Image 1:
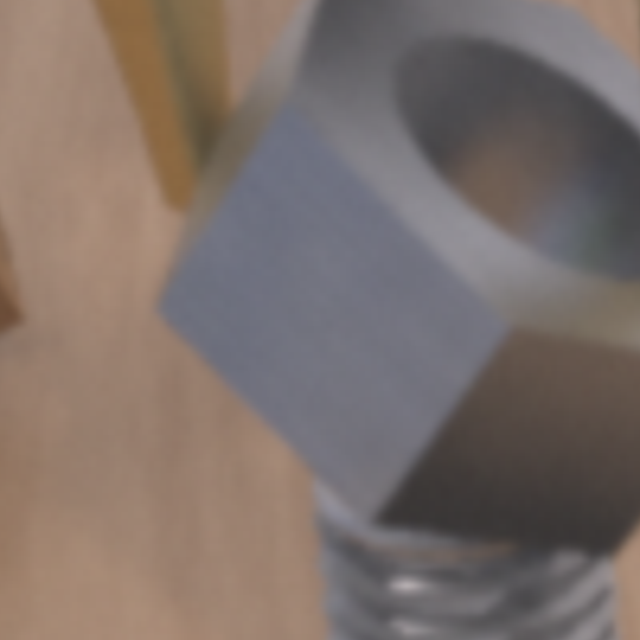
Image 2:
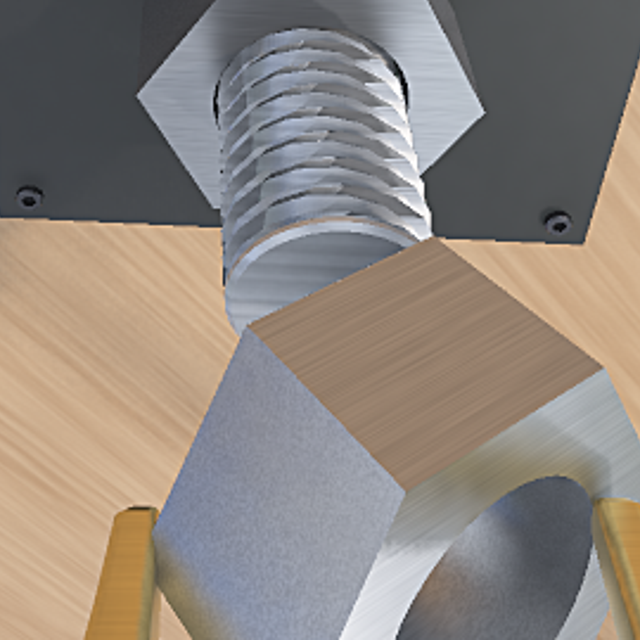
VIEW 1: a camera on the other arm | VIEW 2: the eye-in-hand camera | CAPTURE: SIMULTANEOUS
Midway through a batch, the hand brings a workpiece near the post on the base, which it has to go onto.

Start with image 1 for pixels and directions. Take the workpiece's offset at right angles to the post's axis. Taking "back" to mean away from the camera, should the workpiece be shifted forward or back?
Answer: back
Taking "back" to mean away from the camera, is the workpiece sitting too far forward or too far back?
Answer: too far forward
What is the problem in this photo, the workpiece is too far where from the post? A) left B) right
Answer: A
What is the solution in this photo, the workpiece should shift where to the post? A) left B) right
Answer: B
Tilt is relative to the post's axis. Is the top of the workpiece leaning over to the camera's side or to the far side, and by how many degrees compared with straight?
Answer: To the camera's side, 12 degrees.
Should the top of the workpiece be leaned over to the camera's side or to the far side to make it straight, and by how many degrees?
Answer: To the far side, 12 degrees.
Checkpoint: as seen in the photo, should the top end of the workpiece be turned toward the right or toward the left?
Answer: left
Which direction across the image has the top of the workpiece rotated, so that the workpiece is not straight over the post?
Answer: Right
